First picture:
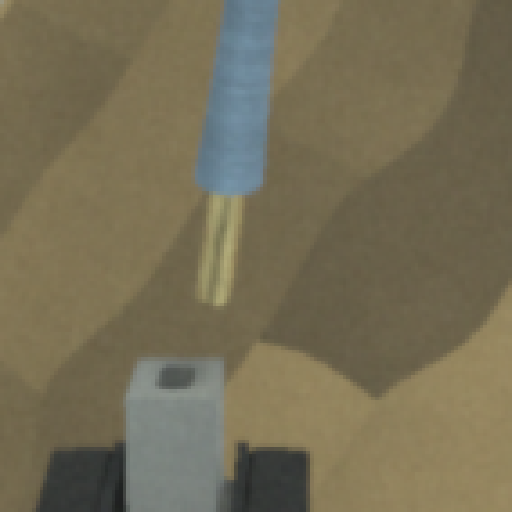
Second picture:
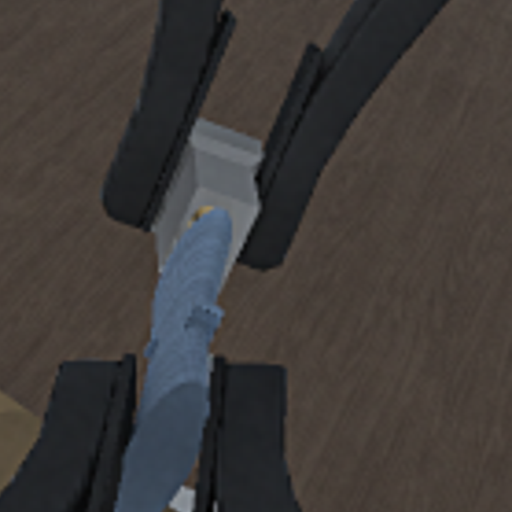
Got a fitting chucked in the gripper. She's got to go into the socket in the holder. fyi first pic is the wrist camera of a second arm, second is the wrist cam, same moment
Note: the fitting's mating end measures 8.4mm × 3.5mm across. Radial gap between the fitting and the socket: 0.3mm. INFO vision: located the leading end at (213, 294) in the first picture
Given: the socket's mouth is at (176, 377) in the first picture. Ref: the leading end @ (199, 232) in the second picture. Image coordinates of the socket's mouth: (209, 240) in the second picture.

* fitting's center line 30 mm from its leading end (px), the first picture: (250, 12)
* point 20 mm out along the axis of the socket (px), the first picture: (173, 198)
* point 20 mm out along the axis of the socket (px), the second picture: (218, 308)
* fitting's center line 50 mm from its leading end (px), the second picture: (166, 422)
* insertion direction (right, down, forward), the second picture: [-0.11, -0.35, 0.93]
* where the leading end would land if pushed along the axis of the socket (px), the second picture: (194, 197)
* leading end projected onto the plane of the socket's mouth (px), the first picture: (214, 393)

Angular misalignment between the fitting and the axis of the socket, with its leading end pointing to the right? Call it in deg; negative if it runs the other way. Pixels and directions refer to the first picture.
-8

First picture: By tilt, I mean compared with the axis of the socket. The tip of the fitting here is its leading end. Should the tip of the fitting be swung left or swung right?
It should be swung right.

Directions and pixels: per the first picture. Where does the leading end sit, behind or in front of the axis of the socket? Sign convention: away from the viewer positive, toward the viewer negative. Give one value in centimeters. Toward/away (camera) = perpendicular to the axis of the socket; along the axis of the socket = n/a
-0.57

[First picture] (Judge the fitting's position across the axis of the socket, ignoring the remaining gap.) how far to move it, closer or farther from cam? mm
farther, 5.7 mm

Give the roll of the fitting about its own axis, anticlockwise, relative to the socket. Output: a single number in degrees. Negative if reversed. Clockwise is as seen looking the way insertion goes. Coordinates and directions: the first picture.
-1

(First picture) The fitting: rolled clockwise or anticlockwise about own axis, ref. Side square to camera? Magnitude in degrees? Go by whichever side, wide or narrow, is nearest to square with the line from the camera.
clockwise, 3°

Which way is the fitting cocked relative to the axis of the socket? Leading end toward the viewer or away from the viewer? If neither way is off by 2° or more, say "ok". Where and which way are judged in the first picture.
ok

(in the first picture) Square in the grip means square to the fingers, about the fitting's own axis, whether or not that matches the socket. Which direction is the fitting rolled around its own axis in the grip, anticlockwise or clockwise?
clockwise

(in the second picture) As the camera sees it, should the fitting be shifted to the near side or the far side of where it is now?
the far side

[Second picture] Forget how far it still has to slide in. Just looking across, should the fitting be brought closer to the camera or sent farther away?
farther away

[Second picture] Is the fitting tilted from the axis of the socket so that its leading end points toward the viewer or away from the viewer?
away

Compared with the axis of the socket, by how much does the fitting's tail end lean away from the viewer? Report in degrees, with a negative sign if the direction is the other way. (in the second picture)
-3
